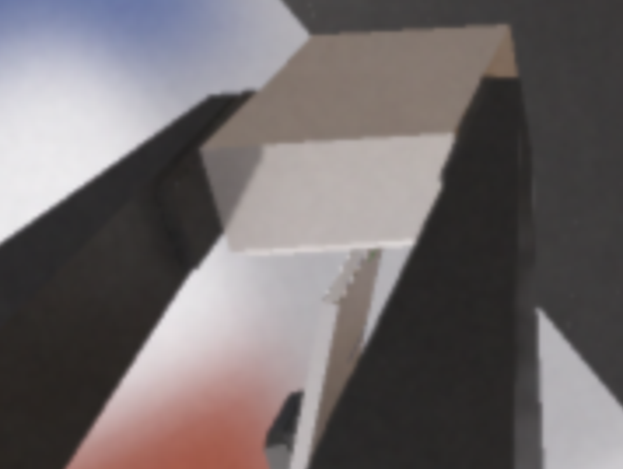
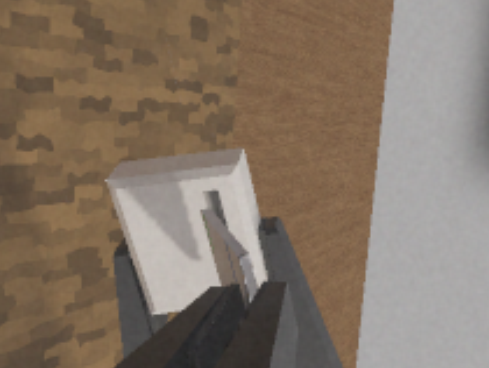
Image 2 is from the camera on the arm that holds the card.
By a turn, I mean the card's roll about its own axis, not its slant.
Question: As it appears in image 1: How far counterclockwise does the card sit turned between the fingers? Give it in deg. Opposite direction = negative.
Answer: 0.0
